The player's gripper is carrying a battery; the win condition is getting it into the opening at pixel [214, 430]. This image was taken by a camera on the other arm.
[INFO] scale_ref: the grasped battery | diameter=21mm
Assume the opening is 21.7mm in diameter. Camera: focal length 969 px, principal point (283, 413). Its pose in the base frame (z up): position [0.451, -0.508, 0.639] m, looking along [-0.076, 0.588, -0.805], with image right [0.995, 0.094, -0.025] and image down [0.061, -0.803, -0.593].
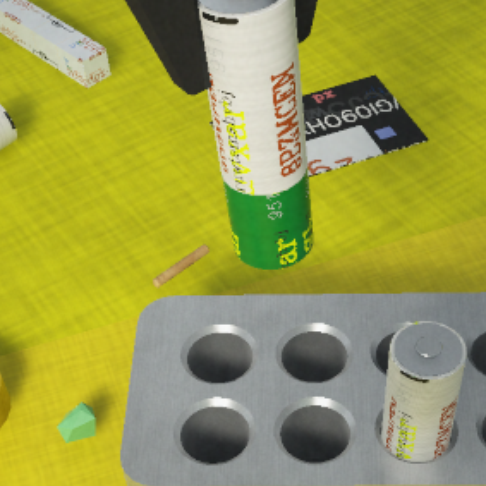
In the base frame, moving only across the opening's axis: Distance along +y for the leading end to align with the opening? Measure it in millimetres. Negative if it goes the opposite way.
-16
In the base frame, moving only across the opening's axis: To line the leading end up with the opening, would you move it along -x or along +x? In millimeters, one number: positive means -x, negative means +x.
19
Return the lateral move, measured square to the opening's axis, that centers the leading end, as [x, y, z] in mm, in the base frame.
[-18.7, -16.4, 0.0]
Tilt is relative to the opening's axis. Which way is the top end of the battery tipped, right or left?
It's tipped left.
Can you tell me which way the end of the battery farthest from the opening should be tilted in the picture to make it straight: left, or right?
Right
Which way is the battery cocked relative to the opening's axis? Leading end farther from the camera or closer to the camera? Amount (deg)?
Closer, 1 deg
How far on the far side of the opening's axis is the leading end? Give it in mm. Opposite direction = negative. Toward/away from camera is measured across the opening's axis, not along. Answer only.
13
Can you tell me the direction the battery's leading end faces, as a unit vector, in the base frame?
[0.06, -0.01, -1.00]
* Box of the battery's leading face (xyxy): [234, 215, 313, 270]
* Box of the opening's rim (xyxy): [179, 402, 249, 459]
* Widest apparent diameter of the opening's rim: 71 px
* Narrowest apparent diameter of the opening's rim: 57 px
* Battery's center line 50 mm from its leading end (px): (252, 74)
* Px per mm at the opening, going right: 3.3
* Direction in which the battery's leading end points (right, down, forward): [0.08, 0.61, 0.79]
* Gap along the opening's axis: 64 mm
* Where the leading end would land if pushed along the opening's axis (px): (280, 392)
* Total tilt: 4 deg
